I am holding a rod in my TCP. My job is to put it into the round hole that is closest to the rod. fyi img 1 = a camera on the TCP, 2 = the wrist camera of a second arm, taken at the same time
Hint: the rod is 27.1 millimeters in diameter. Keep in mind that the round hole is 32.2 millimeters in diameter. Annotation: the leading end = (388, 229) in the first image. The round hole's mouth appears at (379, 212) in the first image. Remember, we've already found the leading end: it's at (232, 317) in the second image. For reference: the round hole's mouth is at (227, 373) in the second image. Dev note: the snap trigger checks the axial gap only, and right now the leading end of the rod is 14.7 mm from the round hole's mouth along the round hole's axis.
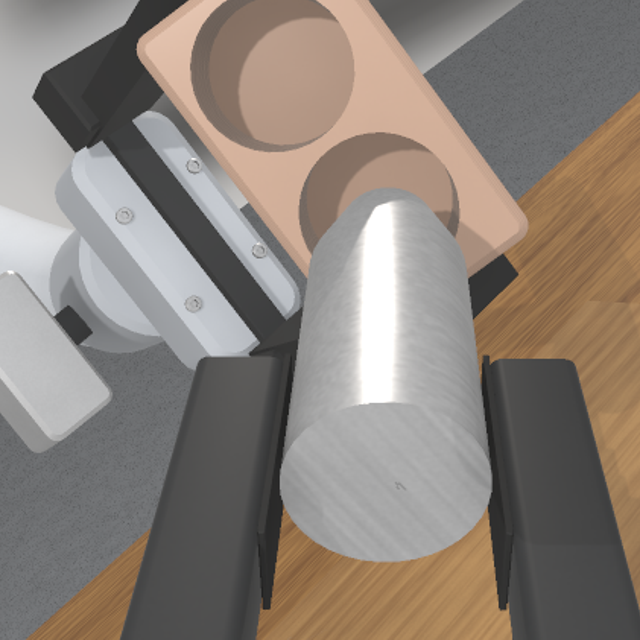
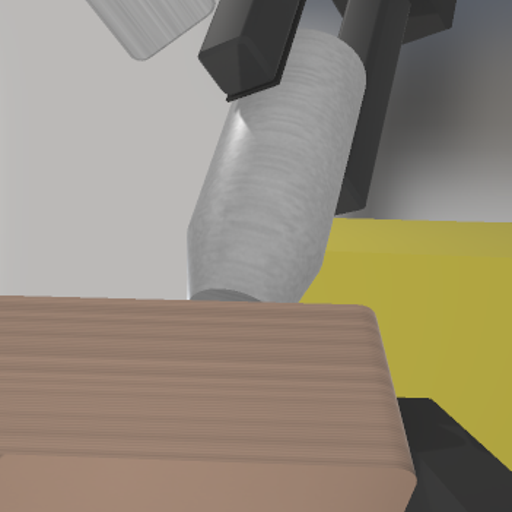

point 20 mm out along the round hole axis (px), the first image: (378, 228)
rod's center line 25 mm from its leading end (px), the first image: (387, 305)
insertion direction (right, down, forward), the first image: [-0.02, -0.13, 0.99]
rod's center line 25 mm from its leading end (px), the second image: (262, 216)
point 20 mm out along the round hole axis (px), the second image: (221, 294)
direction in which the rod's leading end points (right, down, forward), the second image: [-0.33, 0.81, -0.49]
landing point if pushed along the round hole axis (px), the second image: (238, 376)
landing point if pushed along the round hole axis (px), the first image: (387, 218)
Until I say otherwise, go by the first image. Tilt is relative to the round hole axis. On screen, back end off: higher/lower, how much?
Lower, 21°
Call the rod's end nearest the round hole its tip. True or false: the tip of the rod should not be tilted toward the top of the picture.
True
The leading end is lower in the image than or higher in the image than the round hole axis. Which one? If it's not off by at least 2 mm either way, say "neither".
neither
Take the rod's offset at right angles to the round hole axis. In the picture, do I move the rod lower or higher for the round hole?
Move it higher in the picture.
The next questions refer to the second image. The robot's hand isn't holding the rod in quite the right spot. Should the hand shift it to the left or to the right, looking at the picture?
It should shift it to the left.
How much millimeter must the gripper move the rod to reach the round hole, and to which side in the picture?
1.8 mm to the left
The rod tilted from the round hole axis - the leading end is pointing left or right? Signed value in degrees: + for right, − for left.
-18
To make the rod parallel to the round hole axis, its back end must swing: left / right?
left
